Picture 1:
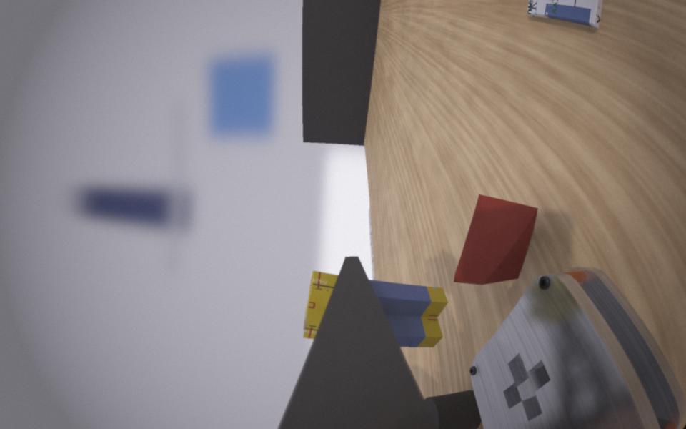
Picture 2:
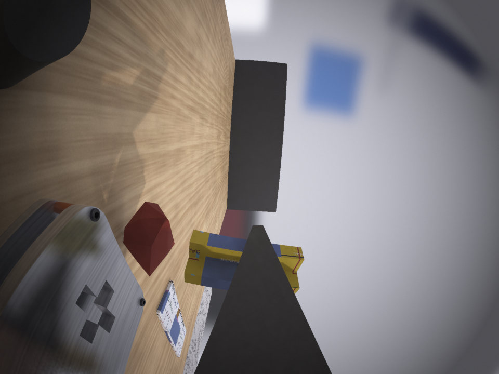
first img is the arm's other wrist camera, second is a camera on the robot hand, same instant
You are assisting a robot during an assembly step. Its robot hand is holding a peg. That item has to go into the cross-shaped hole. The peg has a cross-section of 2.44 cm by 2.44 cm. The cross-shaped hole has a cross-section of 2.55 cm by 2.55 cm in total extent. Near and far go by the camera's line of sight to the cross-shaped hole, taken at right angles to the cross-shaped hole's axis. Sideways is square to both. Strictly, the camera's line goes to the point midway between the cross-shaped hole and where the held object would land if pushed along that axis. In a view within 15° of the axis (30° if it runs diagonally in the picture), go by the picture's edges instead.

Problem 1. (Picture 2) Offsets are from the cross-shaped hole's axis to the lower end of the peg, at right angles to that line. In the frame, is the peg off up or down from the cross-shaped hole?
up

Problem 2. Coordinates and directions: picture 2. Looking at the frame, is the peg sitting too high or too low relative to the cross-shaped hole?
Too high

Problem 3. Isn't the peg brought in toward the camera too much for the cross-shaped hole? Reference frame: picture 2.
No

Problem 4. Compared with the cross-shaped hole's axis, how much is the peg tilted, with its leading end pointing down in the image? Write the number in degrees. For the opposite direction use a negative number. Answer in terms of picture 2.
-4

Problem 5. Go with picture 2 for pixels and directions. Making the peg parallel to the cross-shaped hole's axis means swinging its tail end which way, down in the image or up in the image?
up

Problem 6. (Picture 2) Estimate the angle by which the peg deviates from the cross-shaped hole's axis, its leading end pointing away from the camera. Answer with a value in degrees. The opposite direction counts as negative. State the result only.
-8

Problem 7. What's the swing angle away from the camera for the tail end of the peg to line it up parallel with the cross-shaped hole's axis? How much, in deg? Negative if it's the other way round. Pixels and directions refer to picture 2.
-8

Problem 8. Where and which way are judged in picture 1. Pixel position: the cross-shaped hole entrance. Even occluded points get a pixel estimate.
[524, 386]

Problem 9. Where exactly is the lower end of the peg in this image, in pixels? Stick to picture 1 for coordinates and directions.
[430, 315]

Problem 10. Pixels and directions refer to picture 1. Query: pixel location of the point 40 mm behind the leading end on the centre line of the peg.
[326, 305]

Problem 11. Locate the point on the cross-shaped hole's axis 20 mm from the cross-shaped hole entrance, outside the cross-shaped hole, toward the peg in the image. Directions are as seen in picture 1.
[478, 400]

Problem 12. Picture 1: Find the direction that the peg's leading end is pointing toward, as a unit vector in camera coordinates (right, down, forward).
[0.98, 0.19, 0.10]

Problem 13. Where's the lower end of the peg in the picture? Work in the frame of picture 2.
[190, 254]

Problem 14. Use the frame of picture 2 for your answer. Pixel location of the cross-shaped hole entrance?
[98, 311]

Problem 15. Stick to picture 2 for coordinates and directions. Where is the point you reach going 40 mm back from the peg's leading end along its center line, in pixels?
[280, 269]

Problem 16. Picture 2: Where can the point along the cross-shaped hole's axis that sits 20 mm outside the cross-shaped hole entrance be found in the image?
[143, 327]

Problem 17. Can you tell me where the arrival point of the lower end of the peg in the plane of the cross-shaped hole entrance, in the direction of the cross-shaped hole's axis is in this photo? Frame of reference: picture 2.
[133, 245]

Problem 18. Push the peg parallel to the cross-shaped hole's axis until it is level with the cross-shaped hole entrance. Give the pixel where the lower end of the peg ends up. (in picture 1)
[492, 310]

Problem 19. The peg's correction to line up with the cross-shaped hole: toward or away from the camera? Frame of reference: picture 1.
Toward
